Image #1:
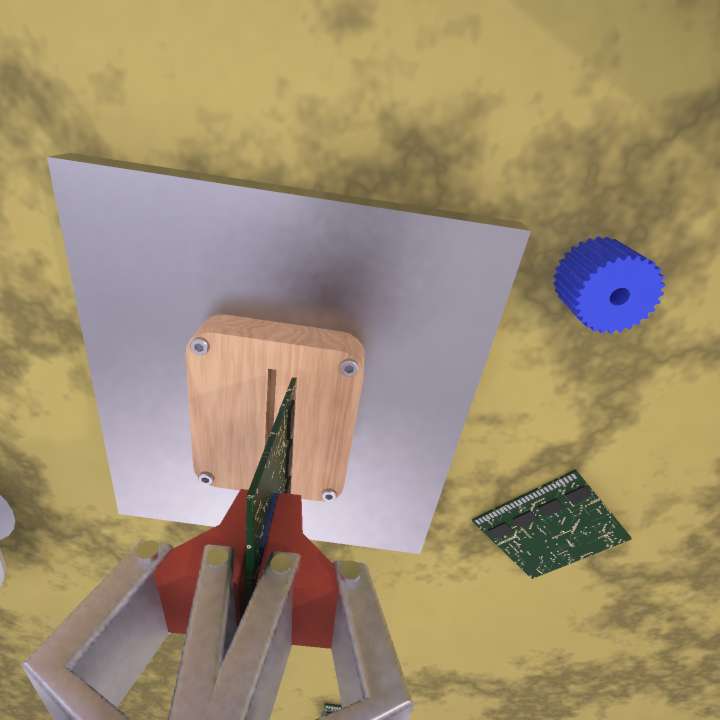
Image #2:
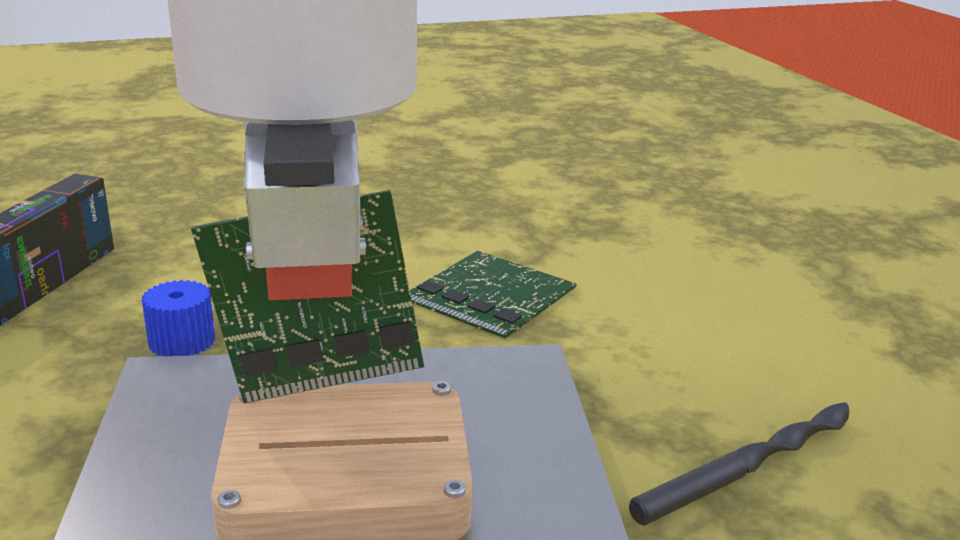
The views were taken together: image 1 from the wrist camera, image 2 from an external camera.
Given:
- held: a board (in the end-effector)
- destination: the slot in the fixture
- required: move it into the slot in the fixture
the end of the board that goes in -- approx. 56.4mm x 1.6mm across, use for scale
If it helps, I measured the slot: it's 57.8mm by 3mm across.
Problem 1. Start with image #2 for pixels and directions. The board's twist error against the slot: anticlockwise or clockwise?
The twist error is anticlockwise.
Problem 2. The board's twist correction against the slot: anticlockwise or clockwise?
The twist correction is clockwise.
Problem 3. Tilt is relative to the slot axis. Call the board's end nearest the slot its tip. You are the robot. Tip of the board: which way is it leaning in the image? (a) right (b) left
a
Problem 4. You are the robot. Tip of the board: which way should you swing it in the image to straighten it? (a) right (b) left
b
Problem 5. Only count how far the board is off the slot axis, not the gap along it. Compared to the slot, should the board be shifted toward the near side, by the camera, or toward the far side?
Toward the near side, 10.7 mm.
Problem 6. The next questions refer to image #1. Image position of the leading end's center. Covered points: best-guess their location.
[290, 450]
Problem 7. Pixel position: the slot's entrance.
[269, 432]
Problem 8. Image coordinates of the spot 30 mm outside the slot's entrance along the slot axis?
[249, 492]
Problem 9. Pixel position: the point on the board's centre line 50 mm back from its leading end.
[259, 563]
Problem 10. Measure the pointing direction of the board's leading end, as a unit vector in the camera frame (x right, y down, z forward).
[0.03, -0.36, 0.93]
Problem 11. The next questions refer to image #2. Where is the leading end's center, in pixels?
[334, 384]
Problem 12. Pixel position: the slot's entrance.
[354, 442]
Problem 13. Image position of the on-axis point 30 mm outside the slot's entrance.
[351, 359]
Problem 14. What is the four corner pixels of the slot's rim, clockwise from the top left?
[259, 443], [447, 435], [448, 441], [258, 449]
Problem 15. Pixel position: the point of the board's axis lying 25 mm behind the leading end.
[317, 315]
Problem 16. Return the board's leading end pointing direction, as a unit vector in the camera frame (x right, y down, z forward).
[0.13, 0.88, 0.46]
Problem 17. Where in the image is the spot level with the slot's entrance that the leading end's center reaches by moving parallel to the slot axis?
[336, 422]
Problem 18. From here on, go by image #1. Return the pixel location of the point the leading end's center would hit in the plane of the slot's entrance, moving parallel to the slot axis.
[297, 424]
